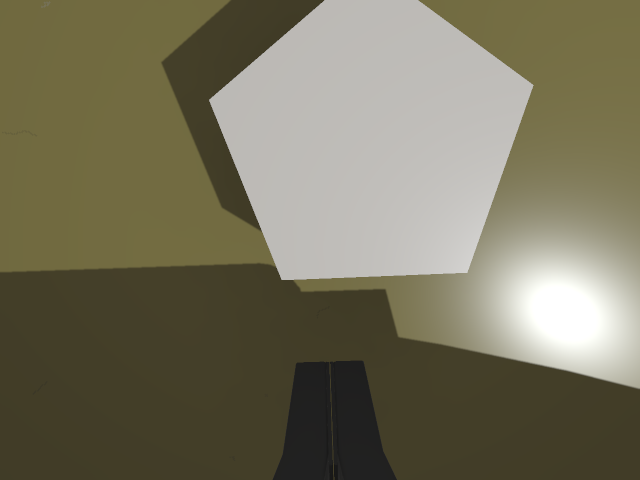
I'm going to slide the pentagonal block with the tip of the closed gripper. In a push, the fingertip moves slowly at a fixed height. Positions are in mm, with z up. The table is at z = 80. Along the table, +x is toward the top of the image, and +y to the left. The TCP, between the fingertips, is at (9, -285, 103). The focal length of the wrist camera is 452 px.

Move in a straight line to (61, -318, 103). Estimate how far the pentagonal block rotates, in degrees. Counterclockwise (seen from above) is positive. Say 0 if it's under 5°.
38

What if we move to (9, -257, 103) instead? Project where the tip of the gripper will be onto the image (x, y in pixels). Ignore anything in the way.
(216, 381)
